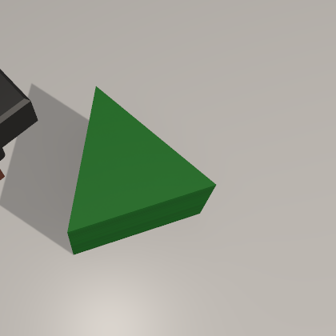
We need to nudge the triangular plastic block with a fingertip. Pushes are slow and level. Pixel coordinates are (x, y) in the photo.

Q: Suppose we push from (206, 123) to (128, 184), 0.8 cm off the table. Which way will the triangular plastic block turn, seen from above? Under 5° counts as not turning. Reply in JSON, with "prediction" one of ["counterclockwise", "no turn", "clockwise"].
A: {"prediction": "no turn"}
